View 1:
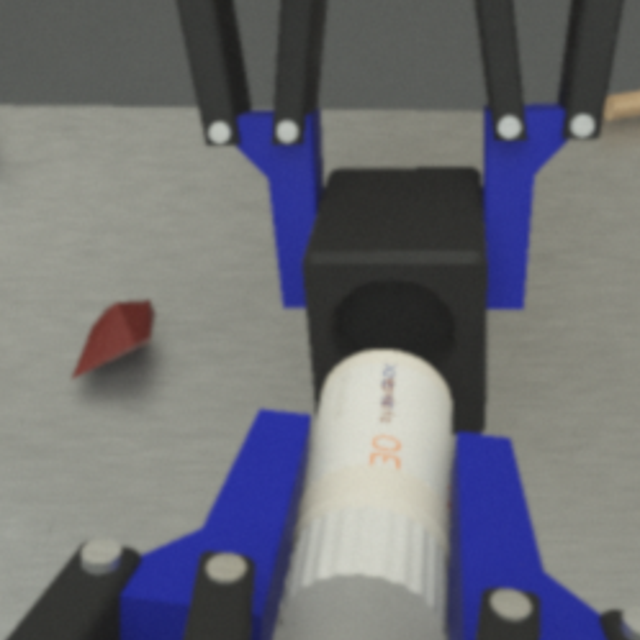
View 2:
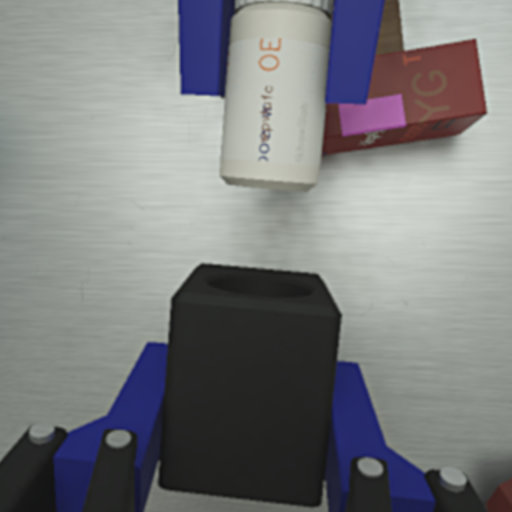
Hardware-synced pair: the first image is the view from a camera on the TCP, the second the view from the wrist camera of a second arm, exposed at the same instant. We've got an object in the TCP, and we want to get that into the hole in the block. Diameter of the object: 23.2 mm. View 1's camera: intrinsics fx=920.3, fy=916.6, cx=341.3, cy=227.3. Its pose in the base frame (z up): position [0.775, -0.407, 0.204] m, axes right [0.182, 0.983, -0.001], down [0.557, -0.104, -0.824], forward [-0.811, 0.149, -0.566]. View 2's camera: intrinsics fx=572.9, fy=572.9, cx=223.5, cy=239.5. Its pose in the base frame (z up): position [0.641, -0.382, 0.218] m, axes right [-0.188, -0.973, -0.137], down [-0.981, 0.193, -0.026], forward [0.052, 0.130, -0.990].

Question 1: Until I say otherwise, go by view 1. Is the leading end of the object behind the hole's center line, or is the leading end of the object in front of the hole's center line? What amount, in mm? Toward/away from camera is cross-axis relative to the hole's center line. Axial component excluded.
In front, 2 mm
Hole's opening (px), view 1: (393, 335)
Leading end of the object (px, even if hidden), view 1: (386, 397)
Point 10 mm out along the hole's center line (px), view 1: (390, 364)
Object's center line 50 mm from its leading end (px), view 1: (362, 625)
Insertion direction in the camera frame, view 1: [0.11, -0.45, 0.89]
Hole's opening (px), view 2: (260, 284)
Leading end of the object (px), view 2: (267, 188)
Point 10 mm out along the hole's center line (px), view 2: (263, 244)
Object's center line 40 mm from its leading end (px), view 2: (283, 12)
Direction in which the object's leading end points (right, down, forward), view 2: [-0.08, 0.99, 0.12]
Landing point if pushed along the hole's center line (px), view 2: (258, 286)
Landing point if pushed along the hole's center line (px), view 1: (394, 326)
